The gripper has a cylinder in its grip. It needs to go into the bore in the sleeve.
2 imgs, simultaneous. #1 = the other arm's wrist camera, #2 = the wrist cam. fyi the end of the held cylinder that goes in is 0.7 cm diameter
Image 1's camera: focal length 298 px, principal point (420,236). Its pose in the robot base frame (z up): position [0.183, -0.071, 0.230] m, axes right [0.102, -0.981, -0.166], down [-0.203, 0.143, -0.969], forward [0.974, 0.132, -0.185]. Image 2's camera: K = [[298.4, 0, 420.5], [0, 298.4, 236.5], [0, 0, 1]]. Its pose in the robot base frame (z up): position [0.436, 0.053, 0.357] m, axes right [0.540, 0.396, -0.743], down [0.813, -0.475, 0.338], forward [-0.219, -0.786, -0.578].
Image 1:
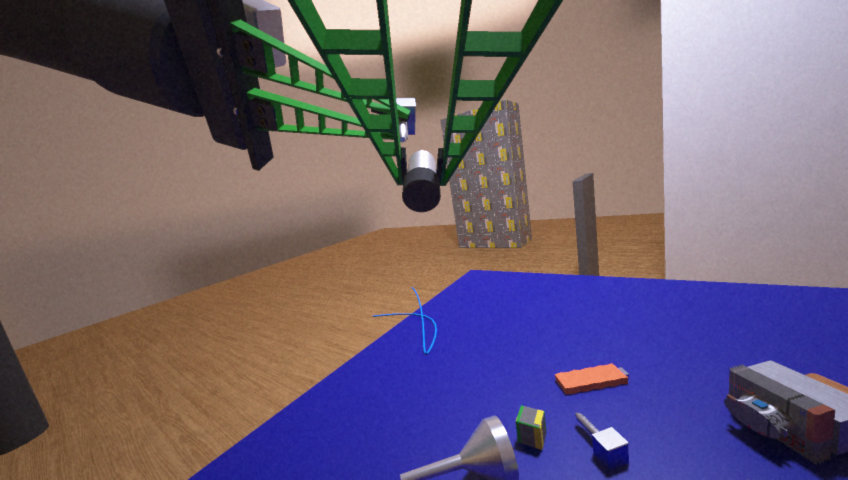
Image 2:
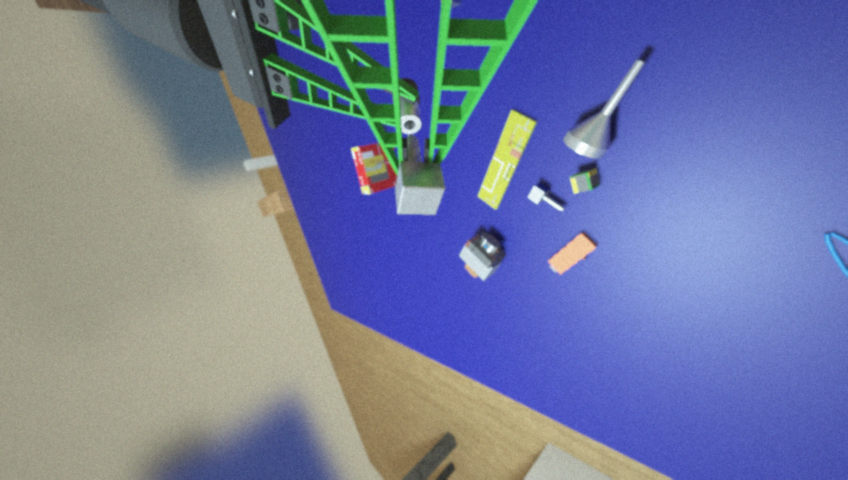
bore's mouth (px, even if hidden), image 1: (421,163)
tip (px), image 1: (402,139)
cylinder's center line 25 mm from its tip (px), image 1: (401,123)
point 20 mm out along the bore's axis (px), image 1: (422,146)
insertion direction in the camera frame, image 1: [-0.01, 0.65, -0.76]
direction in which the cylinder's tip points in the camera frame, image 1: [0.07, 0.66, -0.75]
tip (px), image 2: (410,136)
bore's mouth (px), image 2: (409,125)
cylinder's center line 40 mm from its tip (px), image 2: (419,194)
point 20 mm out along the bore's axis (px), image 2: (413,150)
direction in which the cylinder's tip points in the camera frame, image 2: [-0.12, -0.84, 0.54]
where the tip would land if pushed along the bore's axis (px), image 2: (407,108)
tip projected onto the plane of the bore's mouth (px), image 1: (400,156)
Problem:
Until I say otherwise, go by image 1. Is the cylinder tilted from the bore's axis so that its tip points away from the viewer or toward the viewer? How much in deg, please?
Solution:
0°
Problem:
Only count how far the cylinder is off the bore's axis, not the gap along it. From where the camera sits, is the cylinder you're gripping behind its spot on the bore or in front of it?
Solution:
In front
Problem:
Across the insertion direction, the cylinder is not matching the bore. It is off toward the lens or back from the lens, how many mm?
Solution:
Toward the lens, 2.5 mm.
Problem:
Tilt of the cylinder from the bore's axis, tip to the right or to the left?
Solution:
right
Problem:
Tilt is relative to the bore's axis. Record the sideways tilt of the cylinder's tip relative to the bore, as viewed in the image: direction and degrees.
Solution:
Right, 4°
